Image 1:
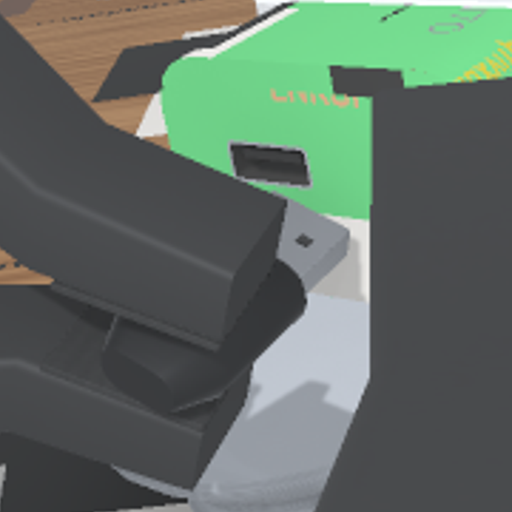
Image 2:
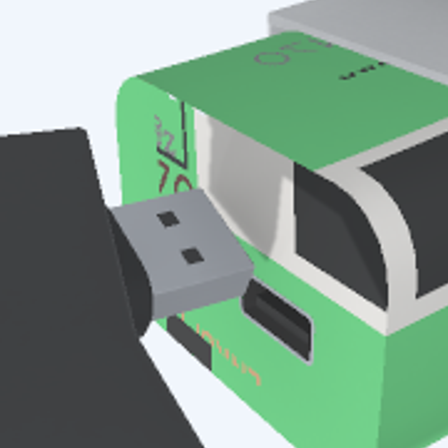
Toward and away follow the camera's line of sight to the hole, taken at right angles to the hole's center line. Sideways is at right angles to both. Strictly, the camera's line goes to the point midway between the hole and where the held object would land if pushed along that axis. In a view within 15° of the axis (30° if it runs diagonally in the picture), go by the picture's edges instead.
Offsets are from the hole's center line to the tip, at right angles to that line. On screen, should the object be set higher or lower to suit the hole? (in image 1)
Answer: higher

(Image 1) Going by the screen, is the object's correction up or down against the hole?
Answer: The correction is up on the screen.

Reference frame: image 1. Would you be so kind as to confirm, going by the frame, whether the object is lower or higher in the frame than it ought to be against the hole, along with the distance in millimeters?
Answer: Lower, 9 mm

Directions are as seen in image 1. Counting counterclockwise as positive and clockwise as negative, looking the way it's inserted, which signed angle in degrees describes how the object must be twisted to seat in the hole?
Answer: 22.4°

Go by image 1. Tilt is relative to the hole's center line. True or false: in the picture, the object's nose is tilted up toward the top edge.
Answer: True

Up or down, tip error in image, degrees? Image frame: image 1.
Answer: Up 4.5°

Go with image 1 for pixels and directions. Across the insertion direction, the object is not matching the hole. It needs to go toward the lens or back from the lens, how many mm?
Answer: Back from the lens, 2 mm.
